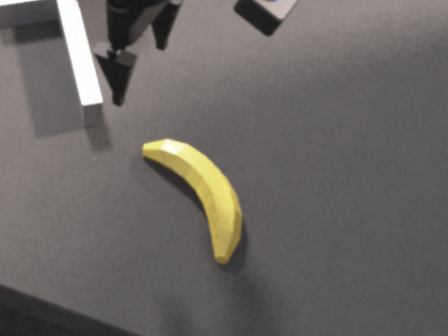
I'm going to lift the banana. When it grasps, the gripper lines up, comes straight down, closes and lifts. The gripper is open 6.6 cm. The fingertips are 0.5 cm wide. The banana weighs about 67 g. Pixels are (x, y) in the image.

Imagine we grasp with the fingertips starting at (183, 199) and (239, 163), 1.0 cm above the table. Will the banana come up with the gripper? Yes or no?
Yes
